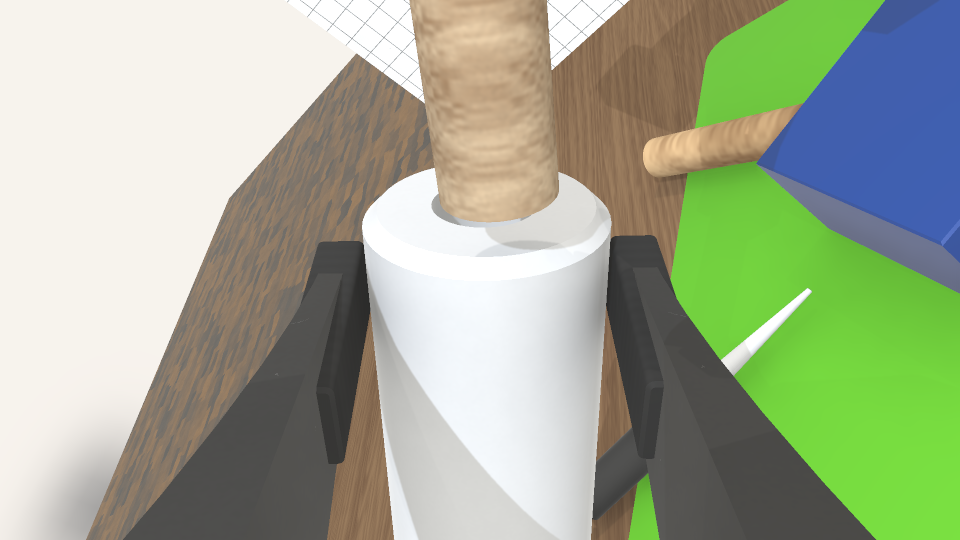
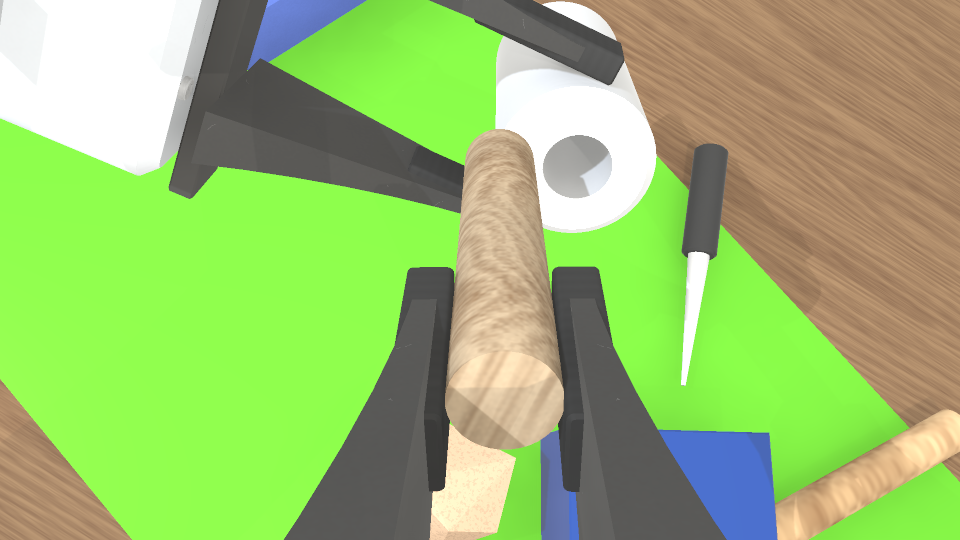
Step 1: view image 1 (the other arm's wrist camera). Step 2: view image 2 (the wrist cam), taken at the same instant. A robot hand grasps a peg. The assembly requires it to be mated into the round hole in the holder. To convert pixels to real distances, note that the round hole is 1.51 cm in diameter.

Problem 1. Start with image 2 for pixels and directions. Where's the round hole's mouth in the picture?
(577, 167)

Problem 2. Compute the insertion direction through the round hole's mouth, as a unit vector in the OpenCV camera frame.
[0.02, -0.54, 0.84]

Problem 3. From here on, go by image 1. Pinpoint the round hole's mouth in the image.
(484, 203)

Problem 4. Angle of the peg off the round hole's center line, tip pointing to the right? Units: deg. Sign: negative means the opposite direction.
5

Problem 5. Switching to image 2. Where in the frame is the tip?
(499, 162)

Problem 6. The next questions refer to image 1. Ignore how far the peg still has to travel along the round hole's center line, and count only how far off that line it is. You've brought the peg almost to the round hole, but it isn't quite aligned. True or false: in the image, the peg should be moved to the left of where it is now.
True

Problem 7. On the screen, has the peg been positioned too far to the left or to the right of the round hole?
It has been positioned too far to the right.

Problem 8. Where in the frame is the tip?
(499, 192)

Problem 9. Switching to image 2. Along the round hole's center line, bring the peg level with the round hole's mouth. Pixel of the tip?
(499, 142)

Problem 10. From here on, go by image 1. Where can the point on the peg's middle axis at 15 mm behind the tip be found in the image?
(485, 68)

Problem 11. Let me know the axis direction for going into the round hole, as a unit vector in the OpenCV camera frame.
[0.02, 0.86, 0.51]

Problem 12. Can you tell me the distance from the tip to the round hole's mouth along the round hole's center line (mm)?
9.8 mm

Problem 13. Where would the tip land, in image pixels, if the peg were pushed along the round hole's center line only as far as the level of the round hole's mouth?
(499, 265)

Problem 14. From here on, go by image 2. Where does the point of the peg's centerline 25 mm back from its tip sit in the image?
(500, 209)

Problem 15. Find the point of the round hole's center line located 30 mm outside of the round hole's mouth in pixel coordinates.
(590, 236)

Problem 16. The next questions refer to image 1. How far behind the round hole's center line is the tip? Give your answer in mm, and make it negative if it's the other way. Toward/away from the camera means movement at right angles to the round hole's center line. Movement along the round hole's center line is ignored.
-17.8

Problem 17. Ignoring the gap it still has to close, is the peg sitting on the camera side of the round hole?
Yes
